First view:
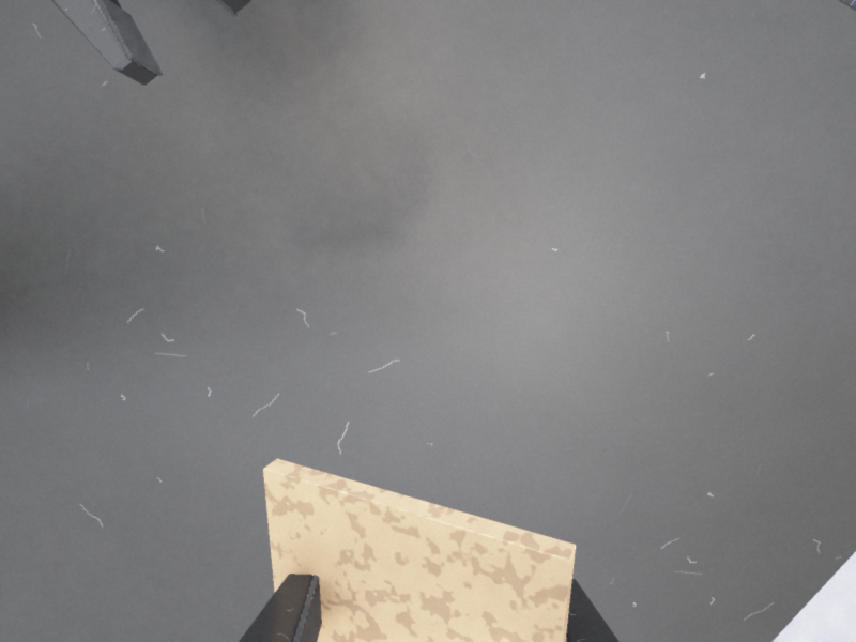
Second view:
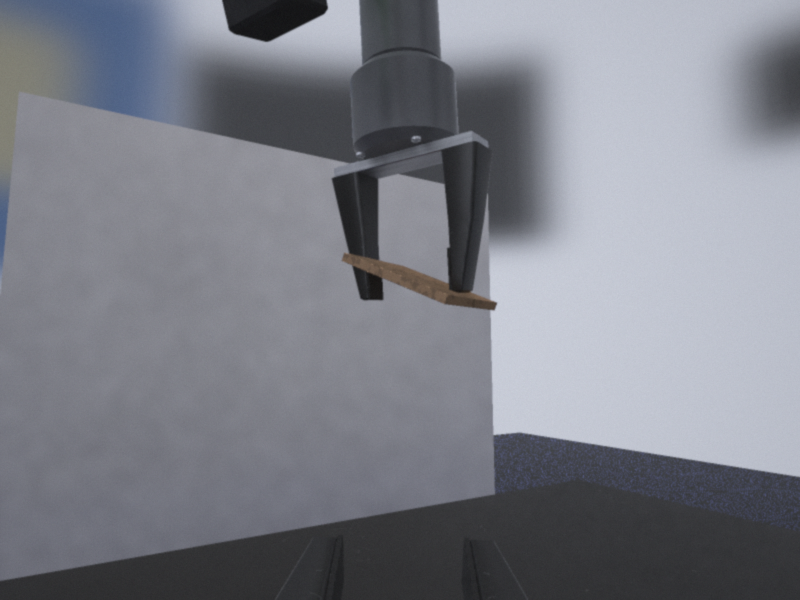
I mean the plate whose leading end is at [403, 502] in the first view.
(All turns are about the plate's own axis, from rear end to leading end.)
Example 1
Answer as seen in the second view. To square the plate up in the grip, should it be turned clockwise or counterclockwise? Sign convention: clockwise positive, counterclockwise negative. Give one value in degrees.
-24
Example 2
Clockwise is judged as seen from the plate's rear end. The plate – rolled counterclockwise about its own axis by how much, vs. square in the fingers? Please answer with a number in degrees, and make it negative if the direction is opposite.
+24
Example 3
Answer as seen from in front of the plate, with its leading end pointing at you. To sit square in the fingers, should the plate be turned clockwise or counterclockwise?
Counterclockwise
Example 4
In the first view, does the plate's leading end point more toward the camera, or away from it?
Toward
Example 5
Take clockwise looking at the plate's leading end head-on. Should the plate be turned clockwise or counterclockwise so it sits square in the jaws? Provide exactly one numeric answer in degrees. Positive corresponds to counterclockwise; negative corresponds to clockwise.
+24
